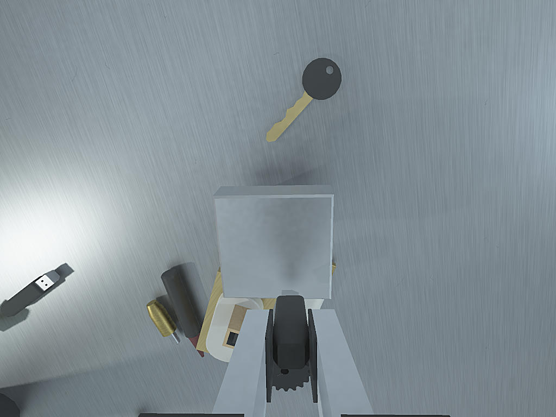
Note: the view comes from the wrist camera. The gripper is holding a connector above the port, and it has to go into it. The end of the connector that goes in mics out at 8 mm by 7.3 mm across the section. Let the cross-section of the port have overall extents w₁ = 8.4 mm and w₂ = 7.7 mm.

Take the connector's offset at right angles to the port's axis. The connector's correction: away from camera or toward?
Away from the camera.
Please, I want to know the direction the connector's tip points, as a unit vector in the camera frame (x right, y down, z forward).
[0.04, -0.08, 1.00]
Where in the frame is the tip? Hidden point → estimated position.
(290, 298)
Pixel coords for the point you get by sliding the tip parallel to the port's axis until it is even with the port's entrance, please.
(290, 287)
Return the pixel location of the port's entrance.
(235, 339)
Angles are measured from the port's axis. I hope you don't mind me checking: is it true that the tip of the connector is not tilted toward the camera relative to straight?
Yes
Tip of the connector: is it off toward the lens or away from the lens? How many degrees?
Away from the lens, 16°
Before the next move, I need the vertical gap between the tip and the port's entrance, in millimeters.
8.8 mm
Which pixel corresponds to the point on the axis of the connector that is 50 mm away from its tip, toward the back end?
(291, 354)
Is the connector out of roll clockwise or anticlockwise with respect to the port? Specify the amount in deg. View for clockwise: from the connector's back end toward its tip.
anticlockwise, 19°
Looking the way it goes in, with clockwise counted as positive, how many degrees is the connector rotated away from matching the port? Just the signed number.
-19
